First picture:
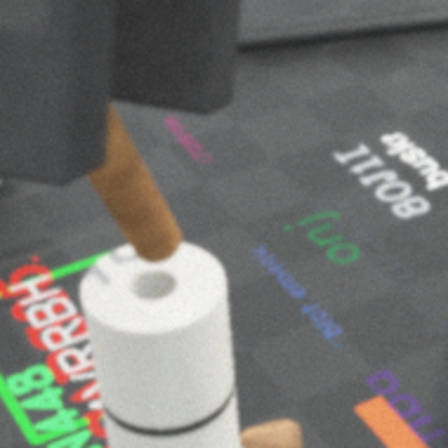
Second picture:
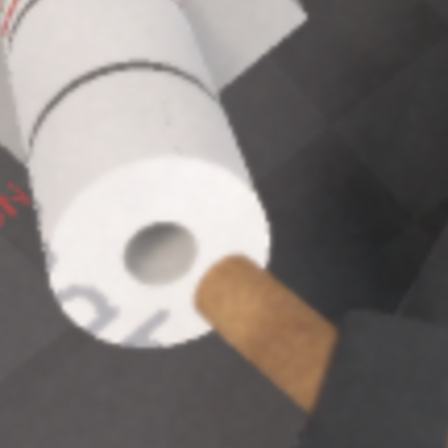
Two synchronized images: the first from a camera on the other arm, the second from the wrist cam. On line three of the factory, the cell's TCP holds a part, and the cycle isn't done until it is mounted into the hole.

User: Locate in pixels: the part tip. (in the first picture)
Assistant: (157, 241)
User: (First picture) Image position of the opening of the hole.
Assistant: (153, 284)
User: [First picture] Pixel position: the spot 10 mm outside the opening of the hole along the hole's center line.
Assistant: (144, 217)
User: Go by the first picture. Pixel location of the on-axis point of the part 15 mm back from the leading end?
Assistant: (117, 172)
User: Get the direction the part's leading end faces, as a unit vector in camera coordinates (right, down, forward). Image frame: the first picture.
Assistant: [0.11, 0.36, 0.93]
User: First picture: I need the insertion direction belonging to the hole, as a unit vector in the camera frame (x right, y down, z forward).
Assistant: [-0.01, 0.71, 0.70]
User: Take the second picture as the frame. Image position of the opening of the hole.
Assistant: (161, 254)
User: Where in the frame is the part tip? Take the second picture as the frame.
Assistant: (224, 286)
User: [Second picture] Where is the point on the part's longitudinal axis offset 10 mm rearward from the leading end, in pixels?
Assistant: (304, 355)
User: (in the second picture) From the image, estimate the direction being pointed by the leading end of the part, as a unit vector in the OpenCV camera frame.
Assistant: [-0.71, -0.42, 0.56]
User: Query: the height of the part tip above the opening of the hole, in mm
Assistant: 9.3 mm
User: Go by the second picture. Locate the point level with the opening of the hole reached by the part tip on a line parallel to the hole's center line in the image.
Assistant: (204, 225)
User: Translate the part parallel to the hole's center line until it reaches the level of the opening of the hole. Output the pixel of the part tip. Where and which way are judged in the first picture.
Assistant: (165, 304)
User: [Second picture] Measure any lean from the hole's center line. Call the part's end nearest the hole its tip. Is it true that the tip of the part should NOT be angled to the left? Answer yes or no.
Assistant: yes
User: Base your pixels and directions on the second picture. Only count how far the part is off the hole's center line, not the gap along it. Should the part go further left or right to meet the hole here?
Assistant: left
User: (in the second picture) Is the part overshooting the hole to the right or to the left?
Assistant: right
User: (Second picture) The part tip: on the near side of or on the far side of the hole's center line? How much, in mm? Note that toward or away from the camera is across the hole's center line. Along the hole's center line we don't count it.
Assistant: near side, 1.2 mm
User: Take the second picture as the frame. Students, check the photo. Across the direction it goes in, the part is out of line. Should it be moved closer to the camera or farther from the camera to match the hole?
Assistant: Farther
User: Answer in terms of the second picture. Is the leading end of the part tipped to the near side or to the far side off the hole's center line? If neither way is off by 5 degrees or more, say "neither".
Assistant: near side
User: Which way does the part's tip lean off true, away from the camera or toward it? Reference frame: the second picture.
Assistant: Toward
